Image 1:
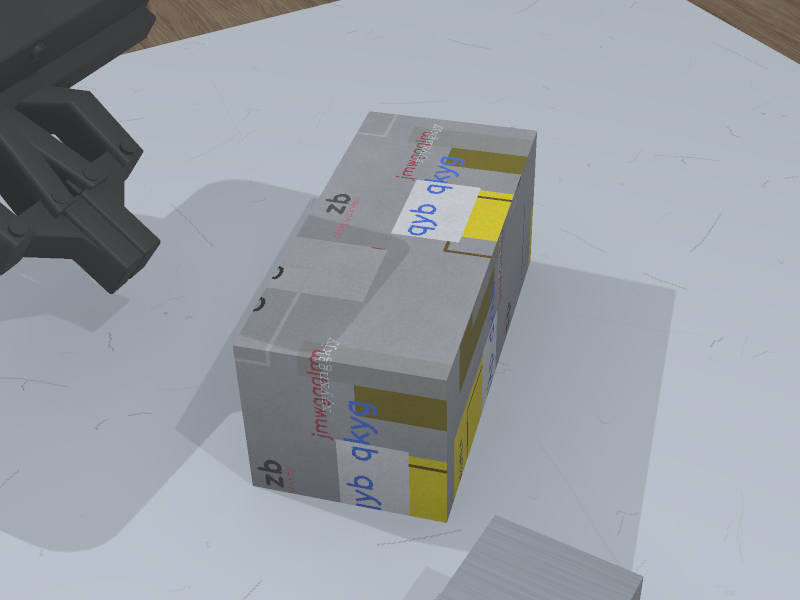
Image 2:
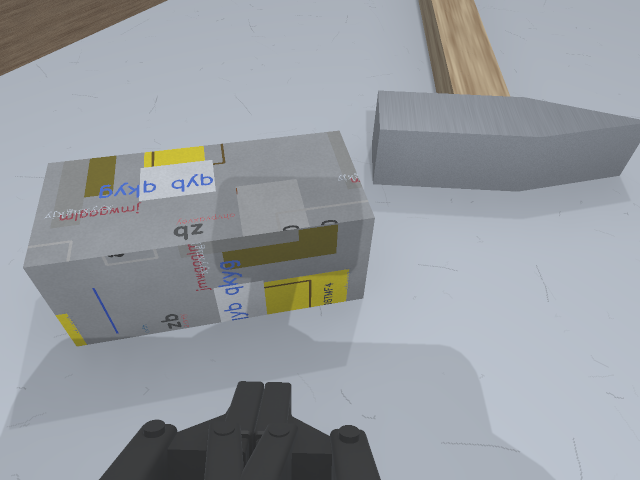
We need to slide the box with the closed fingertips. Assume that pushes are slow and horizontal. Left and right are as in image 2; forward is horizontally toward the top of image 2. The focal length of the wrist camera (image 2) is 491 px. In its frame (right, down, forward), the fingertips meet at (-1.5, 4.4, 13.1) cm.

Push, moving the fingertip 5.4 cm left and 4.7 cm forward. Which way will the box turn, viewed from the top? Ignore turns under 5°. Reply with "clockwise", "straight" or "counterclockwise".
clockwise

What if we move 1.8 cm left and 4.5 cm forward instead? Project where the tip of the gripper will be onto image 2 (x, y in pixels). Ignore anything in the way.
(221, 270)

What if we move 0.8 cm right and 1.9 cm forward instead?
(295, 341)
